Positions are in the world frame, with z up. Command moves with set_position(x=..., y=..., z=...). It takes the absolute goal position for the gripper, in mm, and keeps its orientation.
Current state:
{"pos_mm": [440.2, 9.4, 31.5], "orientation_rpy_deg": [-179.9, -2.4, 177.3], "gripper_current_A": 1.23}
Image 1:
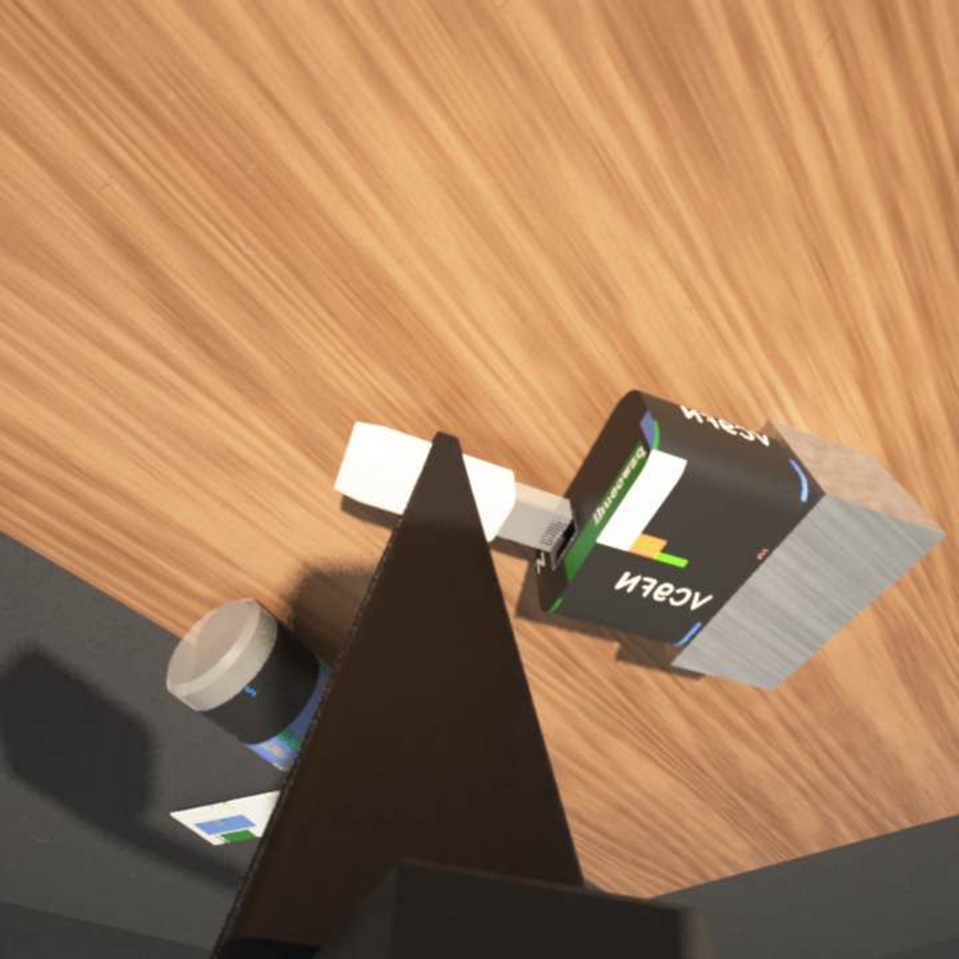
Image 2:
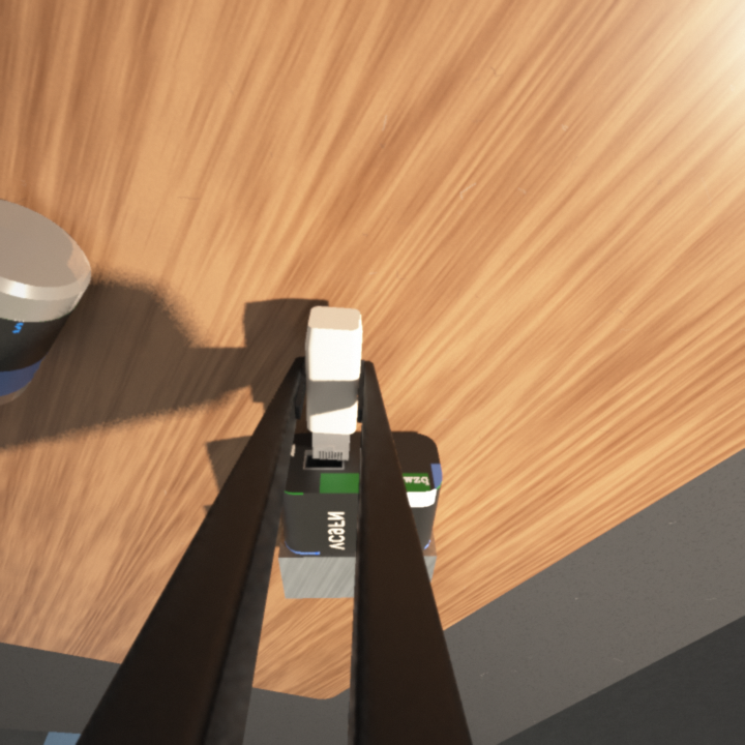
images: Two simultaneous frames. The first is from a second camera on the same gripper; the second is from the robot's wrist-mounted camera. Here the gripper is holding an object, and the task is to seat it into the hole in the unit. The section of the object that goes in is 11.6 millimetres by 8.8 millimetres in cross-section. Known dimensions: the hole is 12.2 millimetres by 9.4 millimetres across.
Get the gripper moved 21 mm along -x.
set_position(x=419.2, y=9.4, z=31.5)
